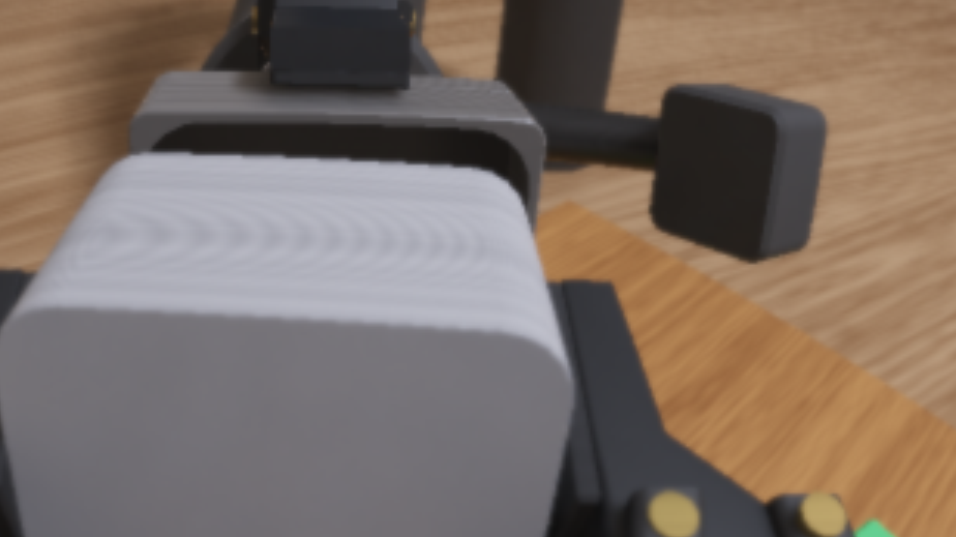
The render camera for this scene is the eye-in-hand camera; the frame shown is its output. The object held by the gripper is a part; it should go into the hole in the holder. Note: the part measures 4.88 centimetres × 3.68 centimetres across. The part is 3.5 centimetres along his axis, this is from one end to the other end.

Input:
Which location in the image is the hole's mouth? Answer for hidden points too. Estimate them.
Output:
[334, 263]

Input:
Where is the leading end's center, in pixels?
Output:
[305, 306]

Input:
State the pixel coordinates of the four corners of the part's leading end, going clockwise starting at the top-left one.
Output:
[89, 152], [532, 172], [493, 445], [114, 421]

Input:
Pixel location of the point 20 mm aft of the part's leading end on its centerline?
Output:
[290, 402]

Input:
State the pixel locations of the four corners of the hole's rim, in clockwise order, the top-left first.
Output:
[139, 122], [535, 132], [503, 393], [153, 385]

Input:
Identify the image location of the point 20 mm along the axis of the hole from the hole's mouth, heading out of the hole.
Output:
[339, 330]

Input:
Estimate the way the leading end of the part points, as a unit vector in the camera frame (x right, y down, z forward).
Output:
[0.12, -0.57, 0.81]

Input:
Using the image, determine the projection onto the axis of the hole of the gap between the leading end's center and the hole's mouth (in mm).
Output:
20.7

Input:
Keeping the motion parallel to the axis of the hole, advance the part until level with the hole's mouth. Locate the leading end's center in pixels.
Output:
[304, 240]

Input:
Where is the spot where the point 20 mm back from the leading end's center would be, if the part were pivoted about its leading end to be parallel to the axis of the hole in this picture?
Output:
[306, 393]

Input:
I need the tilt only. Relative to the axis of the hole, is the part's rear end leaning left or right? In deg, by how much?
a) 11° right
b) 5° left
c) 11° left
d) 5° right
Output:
b

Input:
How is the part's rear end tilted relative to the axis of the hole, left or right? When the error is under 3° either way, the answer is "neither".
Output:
left

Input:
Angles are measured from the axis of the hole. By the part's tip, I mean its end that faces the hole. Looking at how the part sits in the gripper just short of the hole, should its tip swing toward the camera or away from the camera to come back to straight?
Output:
Its tip should swing 3° away from the camera.

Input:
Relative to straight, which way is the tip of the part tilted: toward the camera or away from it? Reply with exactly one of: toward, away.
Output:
toward

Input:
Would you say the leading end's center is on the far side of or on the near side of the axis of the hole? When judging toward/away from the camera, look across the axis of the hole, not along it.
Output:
near side

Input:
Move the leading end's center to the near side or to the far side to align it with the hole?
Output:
far side

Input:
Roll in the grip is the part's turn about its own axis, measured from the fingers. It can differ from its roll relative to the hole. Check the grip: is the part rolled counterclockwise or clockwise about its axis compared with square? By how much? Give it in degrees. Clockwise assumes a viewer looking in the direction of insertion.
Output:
0°

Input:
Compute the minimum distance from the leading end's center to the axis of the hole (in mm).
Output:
5.4
